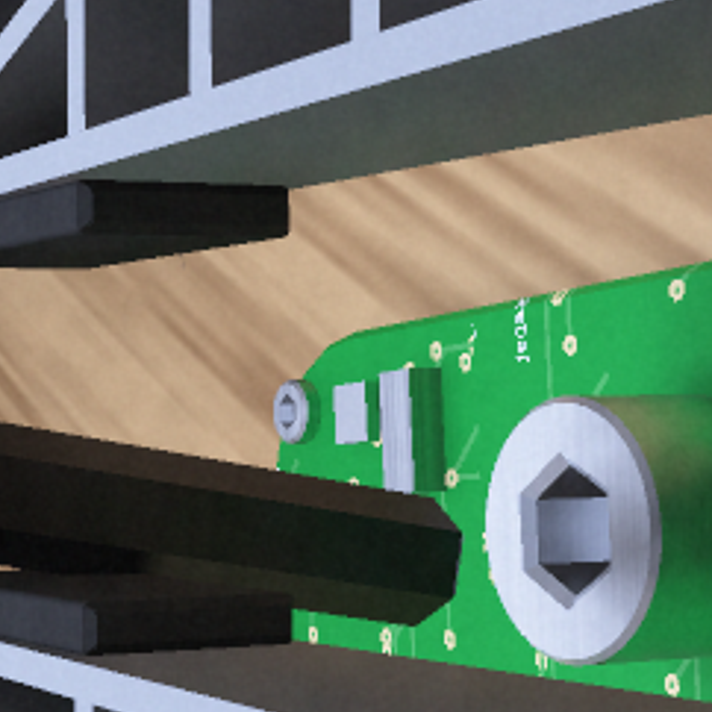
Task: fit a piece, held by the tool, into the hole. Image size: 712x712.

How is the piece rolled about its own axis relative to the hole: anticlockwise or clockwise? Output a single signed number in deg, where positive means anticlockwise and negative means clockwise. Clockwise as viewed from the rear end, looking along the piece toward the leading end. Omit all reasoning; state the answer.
-4
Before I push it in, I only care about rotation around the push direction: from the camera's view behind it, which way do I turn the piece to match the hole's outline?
Counterclockwise
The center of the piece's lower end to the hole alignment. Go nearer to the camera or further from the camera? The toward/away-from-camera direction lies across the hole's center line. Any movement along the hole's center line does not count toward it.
further
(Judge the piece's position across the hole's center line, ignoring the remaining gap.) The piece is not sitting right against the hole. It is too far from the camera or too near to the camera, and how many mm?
Too near to the camera, by 2.5 mm.
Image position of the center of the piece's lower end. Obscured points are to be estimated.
x=430, y=563
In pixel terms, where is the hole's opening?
x=563, y=530
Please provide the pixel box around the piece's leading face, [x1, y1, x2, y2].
[400, 510, 462, 616]
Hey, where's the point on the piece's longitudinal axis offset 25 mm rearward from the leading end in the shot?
x=17, y=496
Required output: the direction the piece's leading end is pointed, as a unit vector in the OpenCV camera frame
[0.92, 0.15, 0.37]
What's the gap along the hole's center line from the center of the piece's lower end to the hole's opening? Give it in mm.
11.0 mm
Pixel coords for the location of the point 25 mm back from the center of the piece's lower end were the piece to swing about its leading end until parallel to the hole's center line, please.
x=13, y=582
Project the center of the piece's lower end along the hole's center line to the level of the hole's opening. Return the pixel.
x=593, y=555
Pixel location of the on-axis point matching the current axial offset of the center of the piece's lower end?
x=403, y=537
